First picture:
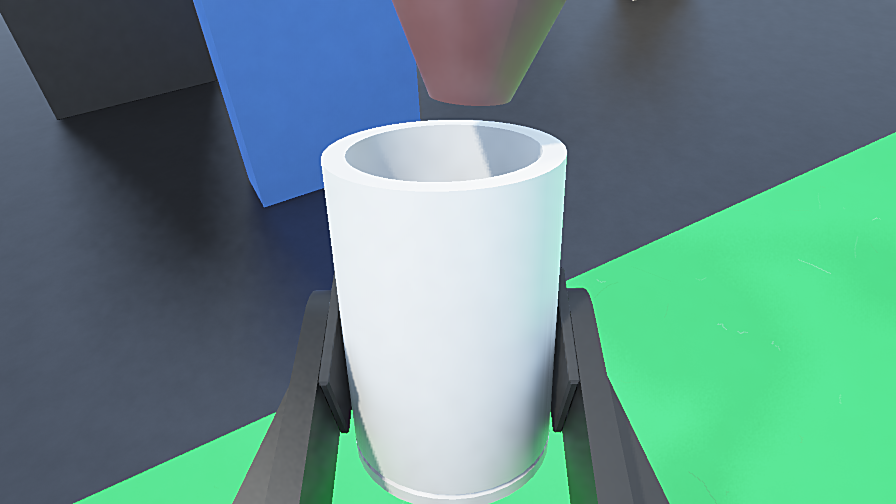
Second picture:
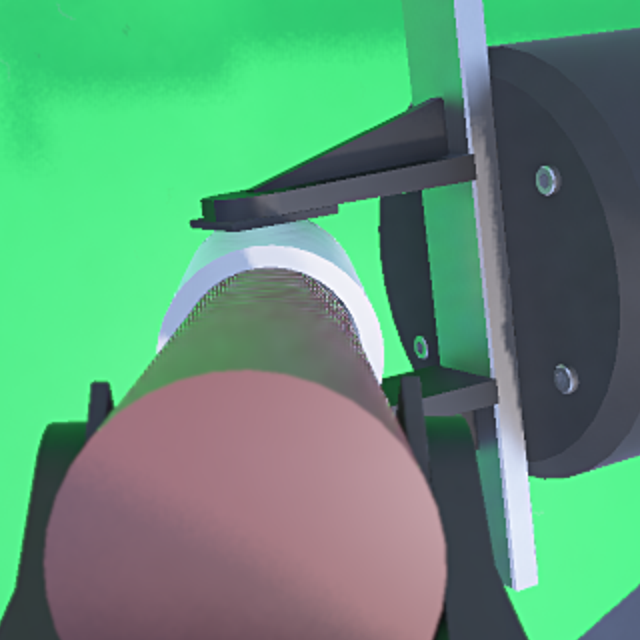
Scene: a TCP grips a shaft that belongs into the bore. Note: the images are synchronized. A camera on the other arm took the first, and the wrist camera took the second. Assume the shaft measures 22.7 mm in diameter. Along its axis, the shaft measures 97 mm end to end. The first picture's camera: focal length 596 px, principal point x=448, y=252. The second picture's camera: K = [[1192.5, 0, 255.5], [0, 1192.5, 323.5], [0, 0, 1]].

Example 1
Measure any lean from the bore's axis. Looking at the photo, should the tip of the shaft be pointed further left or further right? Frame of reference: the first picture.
It should be pointed further right.
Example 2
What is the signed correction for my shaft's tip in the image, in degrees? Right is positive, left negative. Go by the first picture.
4°
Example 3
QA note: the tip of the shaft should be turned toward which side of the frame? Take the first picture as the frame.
Right
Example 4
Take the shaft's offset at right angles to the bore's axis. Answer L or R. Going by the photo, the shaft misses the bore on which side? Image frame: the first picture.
R
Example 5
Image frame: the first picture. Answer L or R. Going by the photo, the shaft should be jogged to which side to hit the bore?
L
